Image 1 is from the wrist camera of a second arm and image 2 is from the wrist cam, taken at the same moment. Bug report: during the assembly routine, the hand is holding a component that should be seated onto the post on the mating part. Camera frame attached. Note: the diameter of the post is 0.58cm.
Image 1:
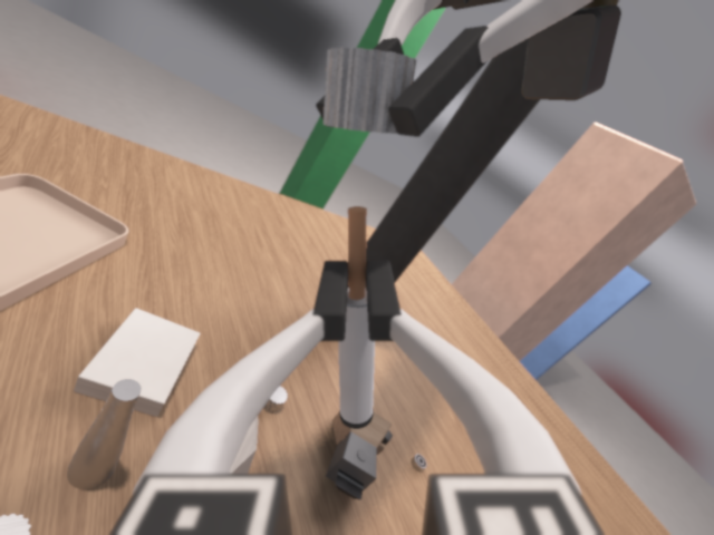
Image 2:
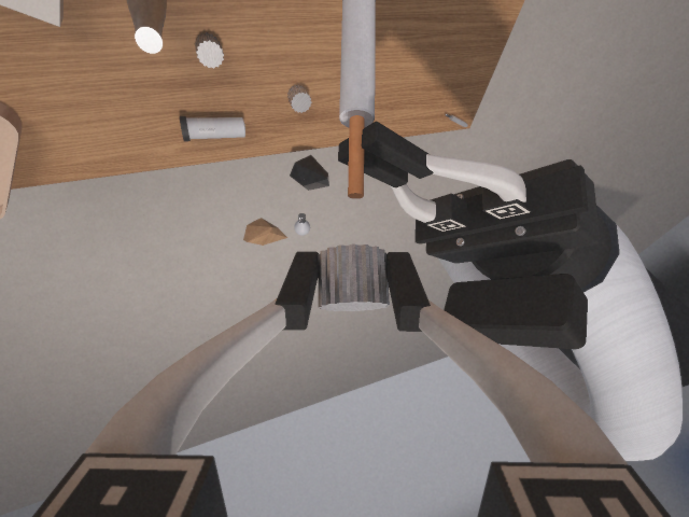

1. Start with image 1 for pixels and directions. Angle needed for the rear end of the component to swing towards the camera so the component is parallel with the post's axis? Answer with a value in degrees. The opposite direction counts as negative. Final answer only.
1
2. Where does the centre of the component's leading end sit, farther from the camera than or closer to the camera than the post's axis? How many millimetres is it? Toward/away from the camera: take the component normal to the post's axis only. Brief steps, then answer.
Image 1: leading end at [364, 128], post at [357, 208]
Image 2: leading end at [351, 254], post at [355, 196]
Let g be the gap along the axis, d the offset away from image 1's camera, and s the offset to the right in image 1
s ≈ 1.9 mm
In image 1 it looks 22.6 mm out along the axis: 0.96 g + 0.29 d = 22.6
In image 2 it looks -1.0 mm across the axis (right is positive): -0.74 d + 0.67 s = -1.0
Solving: g = 22.6 mm, d = 3.1 mm
Answer: Farther, 3.1 mm
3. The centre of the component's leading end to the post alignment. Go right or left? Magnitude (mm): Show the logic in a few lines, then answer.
Leading end at [364, 128], post at [357, 208]
Gap along the axis ≈ 22.7 mm
Pushed straight on, it lands at [363, 206]
Its miss has a component of 6.3 px right
Scale that way ≈ 3.23 px/mm
Offset = 6.3 / 3.23 = 2.0 mm
Answer: Left, 2.0 mm
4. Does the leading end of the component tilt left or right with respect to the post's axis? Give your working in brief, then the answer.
Leading end at [364, 128]
10 mm back along its center line: [368, 89]
If it were straight, that would be at [365, 89]
The difference has a component of 3.6 px right
At about 3.68 px/mm, that's 3.6 / 3.68 = 1.0 mm
Its rear end leans asin(1.0 / 10) = 6° that way, so its leading end points left
Answer: Left
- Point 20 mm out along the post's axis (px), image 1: [357, 139]
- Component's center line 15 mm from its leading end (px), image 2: [353, 298]
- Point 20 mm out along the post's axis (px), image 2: [354, 249]
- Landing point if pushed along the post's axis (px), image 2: [353, 192]
